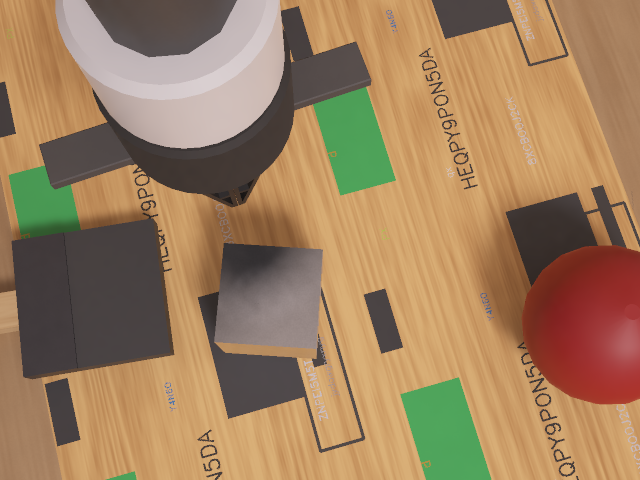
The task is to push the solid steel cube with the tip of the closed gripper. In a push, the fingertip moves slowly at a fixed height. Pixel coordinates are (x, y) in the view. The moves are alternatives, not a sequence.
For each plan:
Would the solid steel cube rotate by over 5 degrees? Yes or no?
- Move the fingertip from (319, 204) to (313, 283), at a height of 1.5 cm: Yes
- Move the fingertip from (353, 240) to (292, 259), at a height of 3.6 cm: Yes
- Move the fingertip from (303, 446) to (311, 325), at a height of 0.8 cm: Yes
